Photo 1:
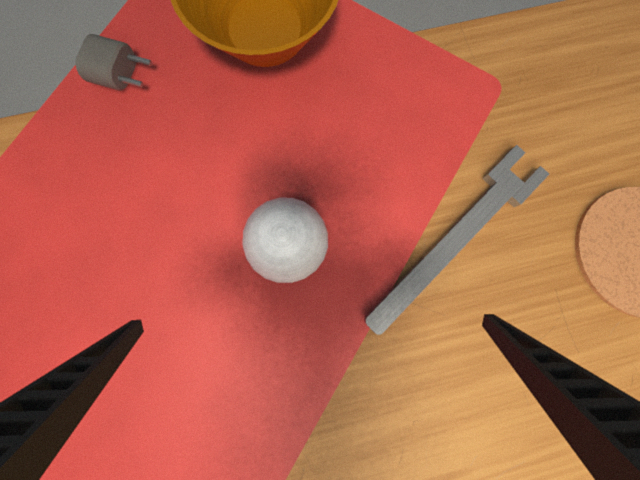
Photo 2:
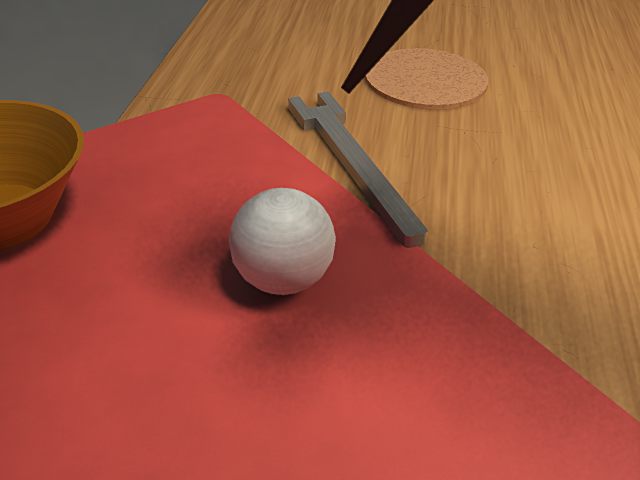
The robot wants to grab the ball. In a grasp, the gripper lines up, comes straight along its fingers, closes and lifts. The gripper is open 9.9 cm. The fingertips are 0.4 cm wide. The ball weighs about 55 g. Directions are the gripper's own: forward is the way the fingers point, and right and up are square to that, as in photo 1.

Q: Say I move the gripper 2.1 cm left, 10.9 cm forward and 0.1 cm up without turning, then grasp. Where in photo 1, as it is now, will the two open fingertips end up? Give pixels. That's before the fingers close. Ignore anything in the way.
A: (196, 214) and (359, 213)

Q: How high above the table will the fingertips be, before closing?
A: 4.8 cm

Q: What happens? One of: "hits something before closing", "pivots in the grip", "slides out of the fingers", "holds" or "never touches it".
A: slides out of the fingers
